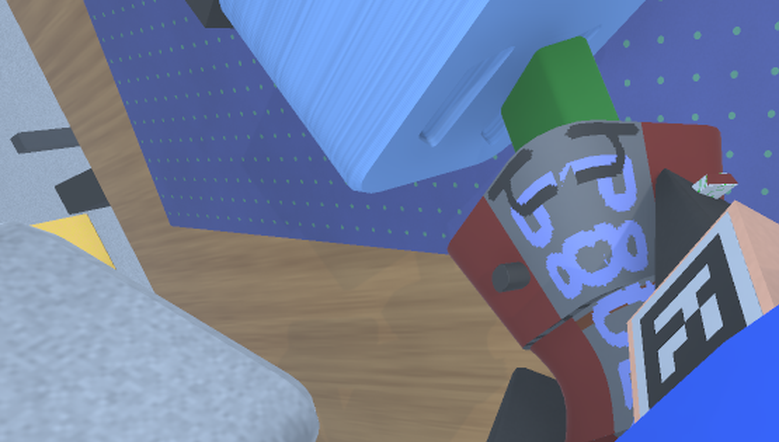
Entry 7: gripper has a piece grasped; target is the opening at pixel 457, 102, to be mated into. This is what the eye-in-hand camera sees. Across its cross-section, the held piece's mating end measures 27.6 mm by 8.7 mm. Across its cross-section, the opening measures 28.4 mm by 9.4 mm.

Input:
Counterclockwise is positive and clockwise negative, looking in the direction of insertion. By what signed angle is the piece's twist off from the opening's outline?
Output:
+14.3°
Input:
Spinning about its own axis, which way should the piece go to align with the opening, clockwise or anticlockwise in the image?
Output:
It should go clockwise.
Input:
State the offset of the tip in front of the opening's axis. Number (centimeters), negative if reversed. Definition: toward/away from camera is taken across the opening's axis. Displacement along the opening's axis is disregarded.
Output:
-1.2
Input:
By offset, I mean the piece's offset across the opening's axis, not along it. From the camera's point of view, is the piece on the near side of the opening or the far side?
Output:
The far side.
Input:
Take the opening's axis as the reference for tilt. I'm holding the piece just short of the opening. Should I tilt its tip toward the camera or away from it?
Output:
Toward the camera.
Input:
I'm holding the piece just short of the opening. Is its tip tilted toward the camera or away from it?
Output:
Away from the camera.
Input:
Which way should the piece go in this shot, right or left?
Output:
It should go left.
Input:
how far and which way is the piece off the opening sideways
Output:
14 mm right
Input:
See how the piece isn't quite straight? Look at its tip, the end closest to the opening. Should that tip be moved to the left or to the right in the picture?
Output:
Left
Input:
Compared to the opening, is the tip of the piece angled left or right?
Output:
Right.
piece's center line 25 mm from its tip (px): (574, 188)
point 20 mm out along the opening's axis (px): (518, 189)
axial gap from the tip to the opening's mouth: 0.2 cm
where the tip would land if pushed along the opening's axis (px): (528, 74)
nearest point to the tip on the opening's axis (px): (464, 111)
